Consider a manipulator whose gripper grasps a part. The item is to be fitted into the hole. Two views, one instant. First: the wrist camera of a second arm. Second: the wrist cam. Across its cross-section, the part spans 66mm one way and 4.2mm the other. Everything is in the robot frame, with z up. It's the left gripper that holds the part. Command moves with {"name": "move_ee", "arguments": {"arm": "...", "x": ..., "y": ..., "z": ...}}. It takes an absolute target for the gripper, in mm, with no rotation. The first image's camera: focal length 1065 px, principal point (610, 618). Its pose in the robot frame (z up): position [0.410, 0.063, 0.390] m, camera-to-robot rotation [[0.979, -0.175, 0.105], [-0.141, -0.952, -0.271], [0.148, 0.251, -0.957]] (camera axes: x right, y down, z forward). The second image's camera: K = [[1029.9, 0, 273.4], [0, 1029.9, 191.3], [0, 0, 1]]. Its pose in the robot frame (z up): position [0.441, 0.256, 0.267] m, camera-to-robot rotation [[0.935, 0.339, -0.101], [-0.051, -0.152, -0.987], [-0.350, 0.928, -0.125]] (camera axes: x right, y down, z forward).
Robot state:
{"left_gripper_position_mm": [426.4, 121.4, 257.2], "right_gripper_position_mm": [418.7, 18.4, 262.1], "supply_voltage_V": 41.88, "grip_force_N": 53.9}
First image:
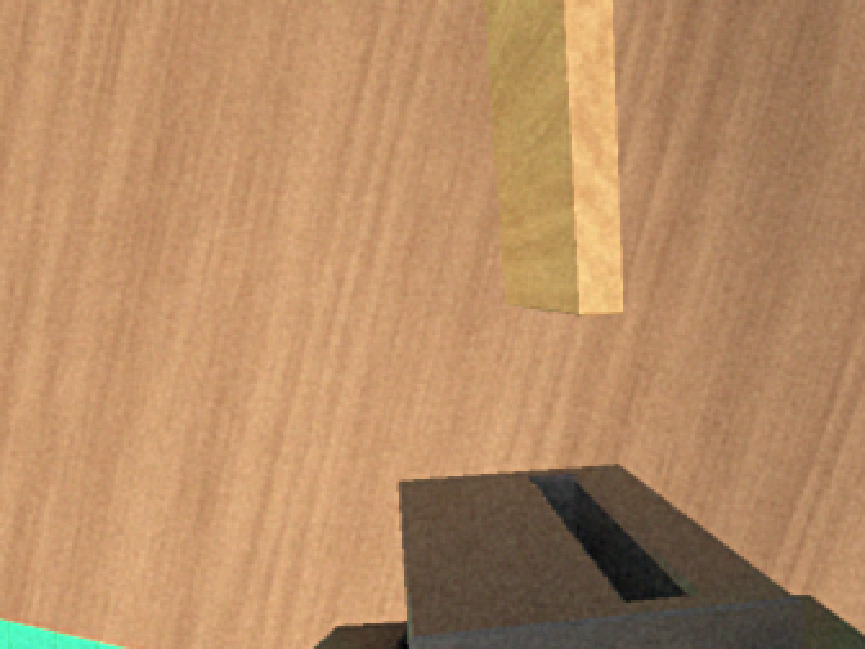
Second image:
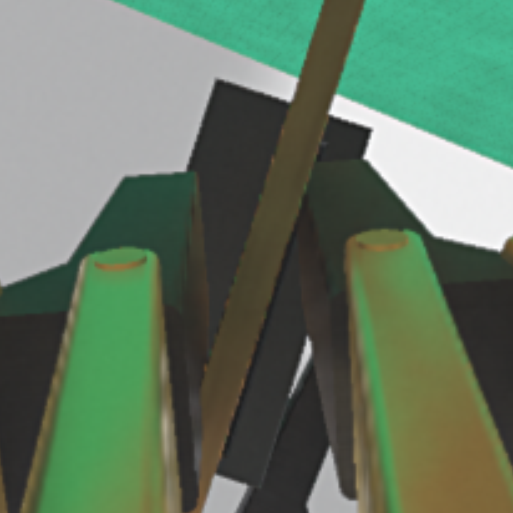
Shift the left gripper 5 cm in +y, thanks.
{"name": "move_ee", "arguments": {"arm": "left", "x": 426.4, "y": 171.4, "z": 257.2}}
